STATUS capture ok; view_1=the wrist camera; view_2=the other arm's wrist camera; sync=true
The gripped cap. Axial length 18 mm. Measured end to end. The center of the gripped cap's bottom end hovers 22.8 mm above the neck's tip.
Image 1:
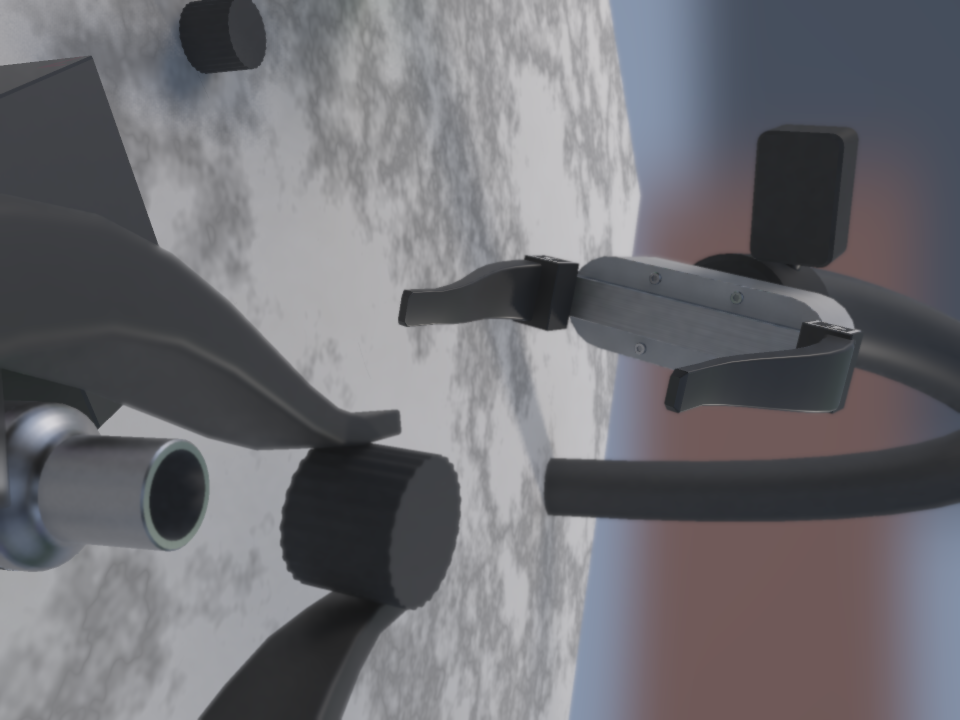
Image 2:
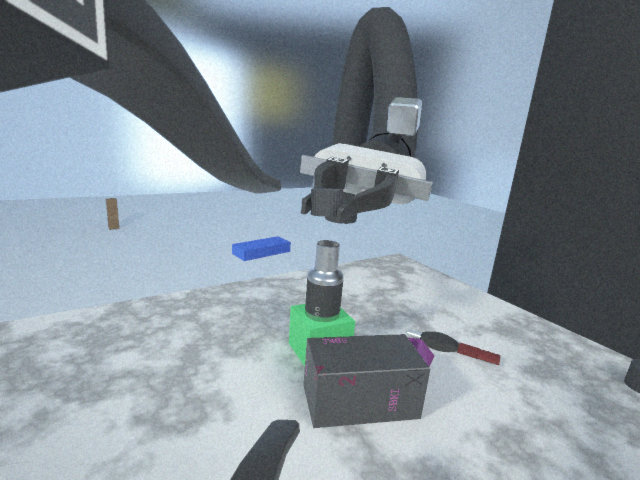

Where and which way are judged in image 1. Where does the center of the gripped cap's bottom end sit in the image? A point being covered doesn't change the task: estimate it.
(323, 510)
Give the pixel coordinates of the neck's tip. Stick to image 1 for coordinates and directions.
(178, 494)
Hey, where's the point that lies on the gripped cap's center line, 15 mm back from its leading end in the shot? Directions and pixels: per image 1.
(410, 528)
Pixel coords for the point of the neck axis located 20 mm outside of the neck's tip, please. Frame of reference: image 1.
(292, 502)
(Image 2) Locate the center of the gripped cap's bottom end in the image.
(326, 214)
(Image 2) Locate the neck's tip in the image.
(328, 243)
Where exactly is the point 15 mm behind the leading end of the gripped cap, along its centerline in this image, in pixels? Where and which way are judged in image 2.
(326, 193)
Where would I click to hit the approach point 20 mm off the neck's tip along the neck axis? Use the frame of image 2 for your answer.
(330, 217)
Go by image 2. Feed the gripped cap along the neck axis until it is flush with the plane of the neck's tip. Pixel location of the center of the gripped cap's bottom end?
(323, 244)
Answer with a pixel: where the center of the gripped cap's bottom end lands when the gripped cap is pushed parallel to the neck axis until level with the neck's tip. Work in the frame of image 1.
(196, 501)
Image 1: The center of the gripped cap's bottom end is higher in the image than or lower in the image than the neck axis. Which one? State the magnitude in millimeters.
Lower, 0.9 mm
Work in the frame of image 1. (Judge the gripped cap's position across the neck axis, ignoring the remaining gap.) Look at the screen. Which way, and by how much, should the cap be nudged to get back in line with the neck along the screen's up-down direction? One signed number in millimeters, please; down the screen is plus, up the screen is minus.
-0.9 mm
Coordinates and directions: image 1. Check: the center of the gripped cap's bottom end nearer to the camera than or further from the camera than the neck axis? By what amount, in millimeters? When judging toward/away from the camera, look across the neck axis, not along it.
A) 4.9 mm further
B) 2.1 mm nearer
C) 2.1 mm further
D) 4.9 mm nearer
A
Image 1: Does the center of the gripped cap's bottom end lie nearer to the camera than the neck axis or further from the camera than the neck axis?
Further
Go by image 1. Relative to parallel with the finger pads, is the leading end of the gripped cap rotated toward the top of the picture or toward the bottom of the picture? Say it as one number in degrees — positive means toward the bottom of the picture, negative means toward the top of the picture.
-11
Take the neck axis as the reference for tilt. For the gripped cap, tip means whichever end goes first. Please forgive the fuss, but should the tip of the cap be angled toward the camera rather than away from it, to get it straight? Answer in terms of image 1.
Yes
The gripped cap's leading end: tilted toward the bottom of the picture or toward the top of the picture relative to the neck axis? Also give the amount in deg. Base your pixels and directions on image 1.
Up, 7 degrees
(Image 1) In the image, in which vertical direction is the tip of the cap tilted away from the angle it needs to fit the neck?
Up
